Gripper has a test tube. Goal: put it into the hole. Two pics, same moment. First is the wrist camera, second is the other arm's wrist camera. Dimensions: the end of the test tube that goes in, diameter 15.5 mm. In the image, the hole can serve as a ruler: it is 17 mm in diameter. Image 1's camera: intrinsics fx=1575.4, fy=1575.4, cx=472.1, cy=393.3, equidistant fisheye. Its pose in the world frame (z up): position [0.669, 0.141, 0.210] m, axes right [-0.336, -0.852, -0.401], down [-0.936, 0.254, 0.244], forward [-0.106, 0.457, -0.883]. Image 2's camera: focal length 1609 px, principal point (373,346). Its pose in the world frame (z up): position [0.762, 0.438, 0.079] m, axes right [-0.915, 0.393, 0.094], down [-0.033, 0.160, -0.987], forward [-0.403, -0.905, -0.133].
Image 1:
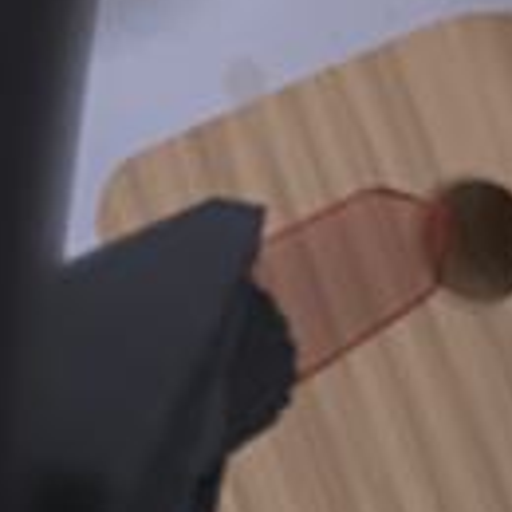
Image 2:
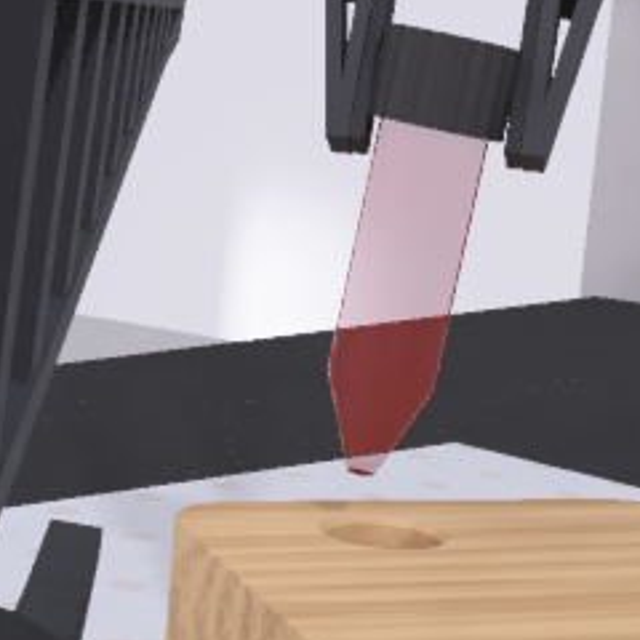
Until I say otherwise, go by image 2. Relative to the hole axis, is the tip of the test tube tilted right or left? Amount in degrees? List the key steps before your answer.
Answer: Tip at (360,472)
50 mm back along its center line: (434,129)
If it were straight, that would be at (393,123)
The difference has a component of 41.3 px right
At about 7.17 px/mm, that's 41.3 / 7.17 = 5.8 mm
Its tail end leans asin(5.8 / 50) = 7° that way, so its tip points left
Answer: left, 7°
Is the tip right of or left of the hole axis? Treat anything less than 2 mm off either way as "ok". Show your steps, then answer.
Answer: Tip at (360,472), hole at (384,531)
Gap along the axis ≈ 8.8 mm
Pushed straight in, it lands at (354,531)
Its miss has a component of 29.5 px left
Scale that way ≈ 6.89 px/mm
Offset = 29.5 / 6.89 = 4.3 mm
Answer: left
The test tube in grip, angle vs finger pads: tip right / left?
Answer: left
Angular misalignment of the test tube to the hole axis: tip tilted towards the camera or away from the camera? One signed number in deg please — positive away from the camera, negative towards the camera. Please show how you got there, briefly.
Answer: If it were straight, the test tube would be seen about 78° from end-on
It's seen about 76° from end-on
Its tail end leans 78 - 76 = 2° towards the camera, so its tip points away from the camera
Answer: 2
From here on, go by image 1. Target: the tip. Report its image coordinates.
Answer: (438,220)
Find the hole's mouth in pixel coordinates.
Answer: (475,243)
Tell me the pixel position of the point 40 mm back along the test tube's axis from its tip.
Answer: (270,317)
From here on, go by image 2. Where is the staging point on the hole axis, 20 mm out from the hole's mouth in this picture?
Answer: (397,396)
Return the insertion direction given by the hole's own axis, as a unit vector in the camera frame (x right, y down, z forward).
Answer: [-0.09, 0.99, 0.13]
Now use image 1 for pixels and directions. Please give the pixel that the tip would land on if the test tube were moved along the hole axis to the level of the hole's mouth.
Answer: (466,210)
